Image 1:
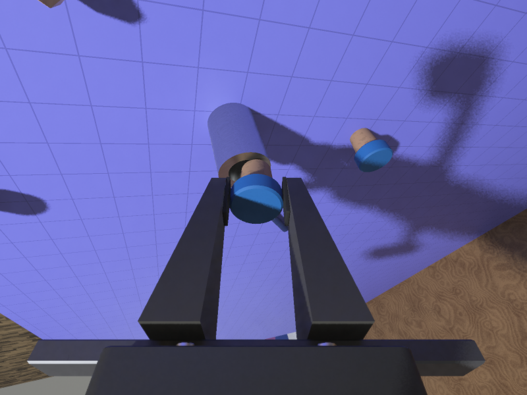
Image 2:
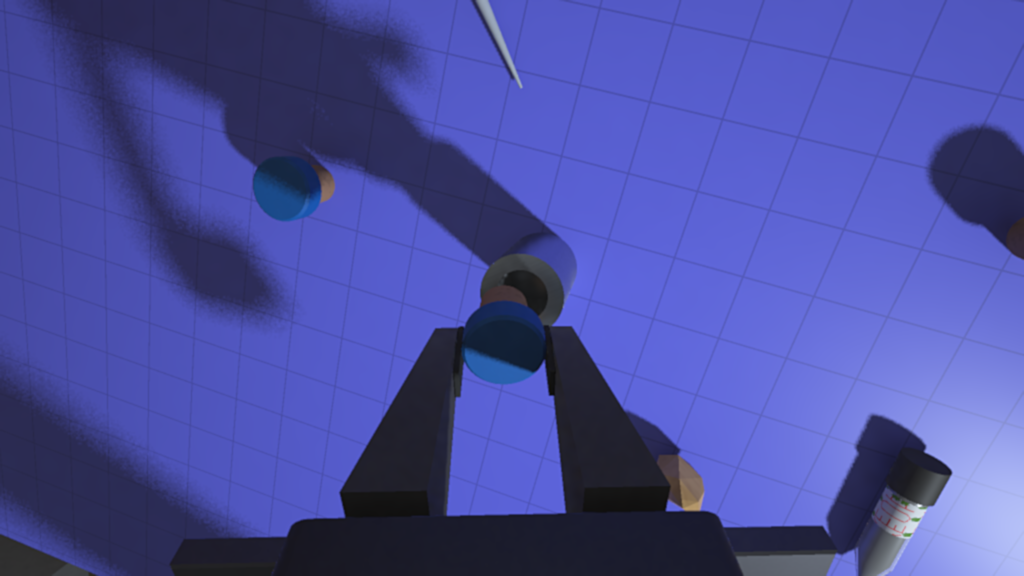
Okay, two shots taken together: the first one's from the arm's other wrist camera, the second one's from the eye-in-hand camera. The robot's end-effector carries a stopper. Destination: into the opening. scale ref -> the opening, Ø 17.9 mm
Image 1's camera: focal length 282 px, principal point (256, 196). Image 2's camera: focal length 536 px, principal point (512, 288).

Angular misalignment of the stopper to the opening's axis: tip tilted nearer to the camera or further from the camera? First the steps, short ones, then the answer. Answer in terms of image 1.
Tip at (256, 171)
20 mm back along its center line: (256, 197)
If it were straight, that would be at (266, 202)
The difference has a component of 5.8 px nearer to the camera
At about 1.13 px/mm, that's 5.8 / 1.13 = 5.1 mm
Its back end leans asin(5.1 / 20) = 15° that way, so its tip points further from the camera
Answer: further
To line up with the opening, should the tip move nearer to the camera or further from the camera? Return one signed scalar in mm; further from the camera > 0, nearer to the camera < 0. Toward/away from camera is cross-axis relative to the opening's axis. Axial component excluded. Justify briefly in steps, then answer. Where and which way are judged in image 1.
Image 1: tip at (256, 171), opening at (244, 171)
Image 2: tip at (503, 306), opening at (521, 295)
Let g be the gap along the axis, d the offset away from image 1's camera, and s the offset to the right in image 1
s ≈ 5.7 mm
In image 1 it looks 1.6 mm out along the axis: 0.78 g + 0.63 d - 0.02 s = 1.6
In image 2 it looks 6.2 mm out along the axis: 0.35 g - 0.68 d + 0.65 s = 6.2
Solving: g = 3.6 mm, d = -1.8 mm
Answer: +1.8
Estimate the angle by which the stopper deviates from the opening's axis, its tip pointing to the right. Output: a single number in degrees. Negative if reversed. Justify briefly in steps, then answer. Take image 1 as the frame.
Tip at (256, 171)
20 mm back along its center line: (256, 197)
If it were straight, that would be at (266, 202)
The difference has a component of 8.0 px to the left
At about 2.1 px/mm, that's 8.0 / 2.1 = 3.8 mm
Its back end leans asin(3.8 / 20) = 11° that way, so its tip points to the right
Answer: +11
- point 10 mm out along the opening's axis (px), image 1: (249, 186)
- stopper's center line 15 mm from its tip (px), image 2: (503, 331)
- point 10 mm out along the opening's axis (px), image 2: (515, 304)
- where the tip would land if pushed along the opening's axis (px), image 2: (506, 302)
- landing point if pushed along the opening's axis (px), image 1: (254, 166)
